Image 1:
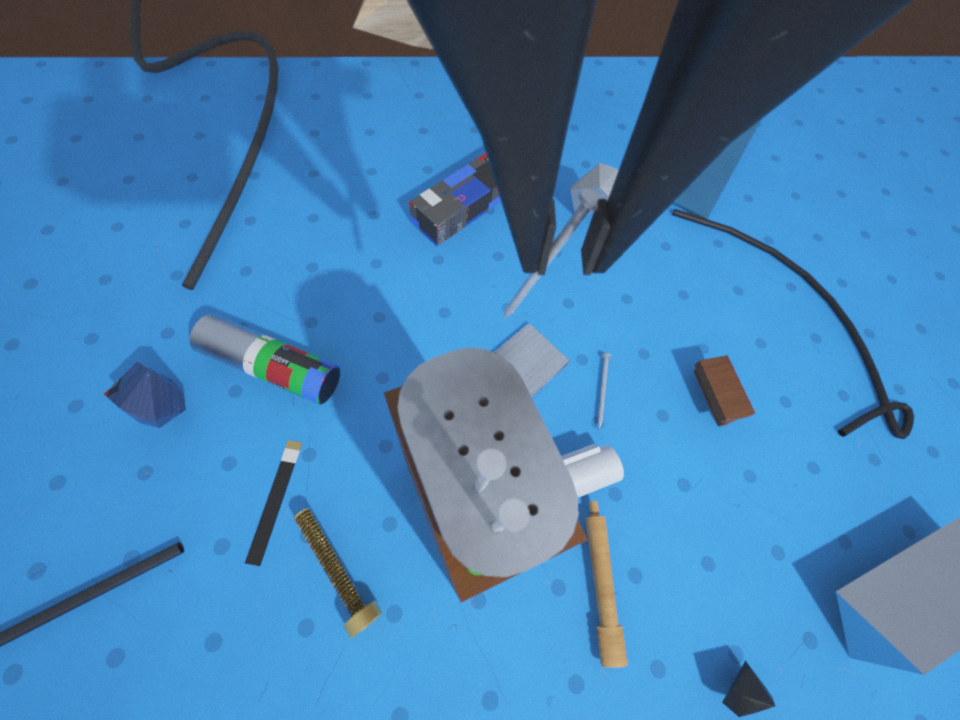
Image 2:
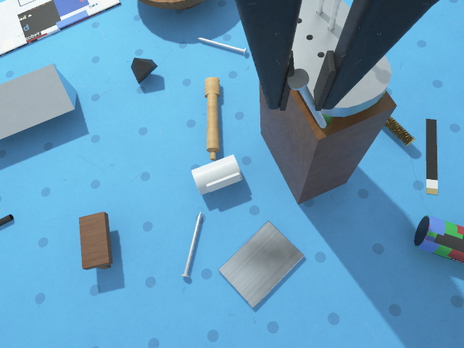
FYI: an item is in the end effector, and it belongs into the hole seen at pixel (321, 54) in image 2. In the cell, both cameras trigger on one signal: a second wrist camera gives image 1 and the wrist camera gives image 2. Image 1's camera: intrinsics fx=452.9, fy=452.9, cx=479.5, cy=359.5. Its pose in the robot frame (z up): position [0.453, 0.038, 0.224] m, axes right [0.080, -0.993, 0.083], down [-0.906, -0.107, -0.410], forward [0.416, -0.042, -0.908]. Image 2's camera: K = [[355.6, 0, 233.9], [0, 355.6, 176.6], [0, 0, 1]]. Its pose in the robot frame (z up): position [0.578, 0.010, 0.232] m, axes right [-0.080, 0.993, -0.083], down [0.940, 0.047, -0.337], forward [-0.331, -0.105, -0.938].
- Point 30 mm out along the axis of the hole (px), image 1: [518, 395]
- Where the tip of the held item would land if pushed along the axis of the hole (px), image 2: [324, 129]
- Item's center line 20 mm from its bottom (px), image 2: [314, 109]
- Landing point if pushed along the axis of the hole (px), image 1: [502, 320]

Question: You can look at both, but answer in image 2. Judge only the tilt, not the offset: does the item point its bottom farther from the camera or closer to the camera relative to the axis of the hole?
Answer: Farther

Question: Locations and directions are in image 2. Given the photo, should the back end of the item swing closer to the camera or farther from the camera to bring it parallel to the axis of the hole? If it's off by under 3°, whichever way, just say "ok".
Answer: Farther
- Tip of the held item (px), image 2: [324, 127]
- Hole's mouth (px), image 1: [499, 435]

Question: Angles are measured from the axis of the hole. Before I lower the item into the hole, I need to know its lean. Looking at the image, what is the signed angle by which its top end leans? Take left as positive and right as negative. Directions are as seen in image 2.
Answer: 15°

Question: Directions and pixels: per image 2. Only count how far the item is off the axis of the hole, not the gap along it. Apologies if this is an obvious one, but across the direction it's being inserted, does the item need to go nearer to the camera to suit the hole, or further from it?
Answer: further
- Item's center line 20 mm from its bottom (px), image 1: [538, 270]
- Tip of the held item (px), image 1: [503, 317]

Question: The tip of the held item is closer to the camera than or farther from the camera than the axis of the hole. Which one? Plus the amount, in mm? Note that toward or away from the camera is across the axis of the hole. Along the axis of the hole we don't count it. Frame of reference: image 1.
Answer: 32 mm farther

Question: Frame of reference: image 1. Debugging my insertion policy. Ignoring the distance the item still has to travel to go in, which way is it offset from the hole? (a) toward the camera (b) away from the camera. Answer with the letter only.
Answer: b
